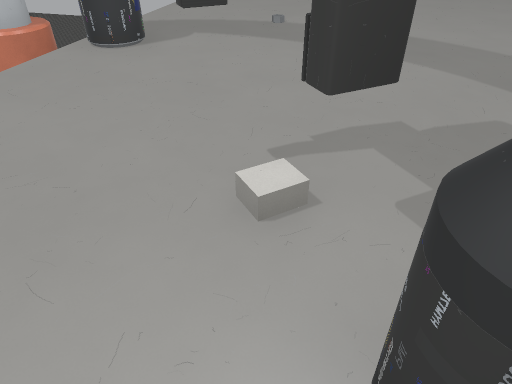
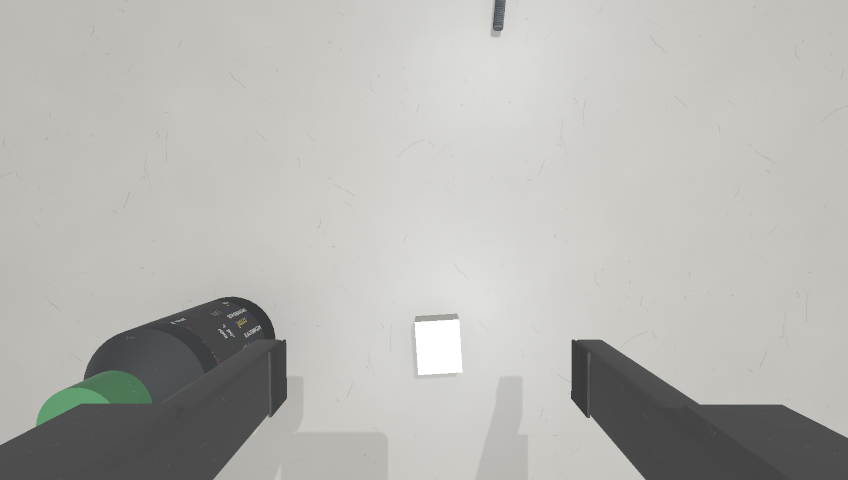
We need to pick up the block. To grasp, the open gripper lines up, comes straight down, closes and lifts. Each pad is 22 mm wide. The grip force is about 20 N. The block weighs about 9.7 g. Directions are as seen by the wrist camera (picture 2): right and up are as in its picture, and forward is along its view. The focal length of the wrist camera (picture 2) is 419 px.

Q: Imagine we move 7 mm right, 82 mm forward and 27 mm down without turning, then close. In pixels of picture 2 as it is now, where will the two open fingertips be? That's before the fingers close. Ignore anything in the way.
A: (345, 371) and (532, 371)

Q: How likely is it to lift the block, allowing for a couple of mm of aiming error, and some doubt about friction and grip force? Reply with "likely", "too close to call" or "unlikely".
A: likely
